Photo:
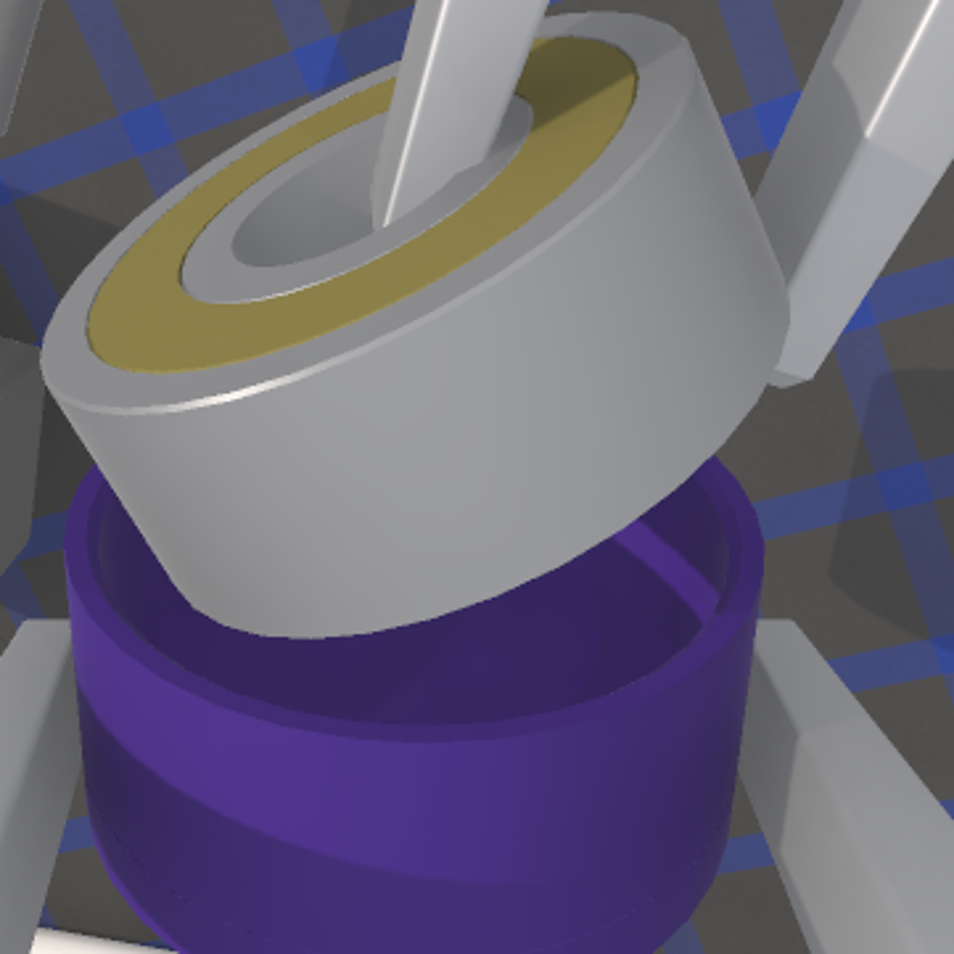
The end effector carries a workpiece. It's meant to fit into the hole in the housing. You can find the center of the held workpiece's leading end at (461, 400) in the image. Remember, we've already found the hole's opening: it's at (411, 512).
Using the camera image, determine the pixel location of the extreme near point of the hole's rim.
(401, 715)
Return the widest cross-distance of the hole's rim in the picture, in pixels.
631
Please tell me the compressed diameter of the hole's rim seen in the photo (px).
346
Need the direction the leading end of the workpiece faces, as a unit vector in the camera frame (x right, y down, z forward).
[0.44, 0.81, 0.39]
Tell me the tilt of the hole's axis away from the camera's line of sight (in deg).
57
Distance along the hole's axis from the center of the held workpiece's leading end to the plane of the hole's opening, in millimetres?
11.9 mm
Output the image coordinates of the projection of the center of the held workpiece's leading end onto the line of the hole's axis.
(414, 368)
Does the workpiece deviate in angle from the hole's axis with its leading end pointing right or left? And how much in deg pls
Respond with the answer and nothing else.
26 deg right
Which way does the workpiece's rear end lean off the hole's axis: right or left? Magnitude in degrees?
26 deg left
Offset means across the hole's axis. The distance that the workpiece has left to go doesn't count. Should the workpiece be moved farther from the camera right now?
Yes
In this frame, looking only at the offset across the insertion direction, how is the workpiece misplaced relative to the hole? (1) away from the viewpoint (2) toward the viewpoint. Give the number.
2
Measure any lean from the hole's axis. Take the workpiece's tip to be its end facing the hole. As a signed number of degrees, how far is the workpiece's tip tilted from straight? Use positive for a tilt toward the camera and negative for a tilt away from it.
-2°
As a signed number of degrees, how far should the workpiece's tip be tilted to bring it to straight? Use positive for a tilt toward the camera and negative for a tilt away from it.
+2°
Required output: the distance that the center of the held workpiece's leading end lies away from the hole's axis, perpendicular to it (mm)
5.5
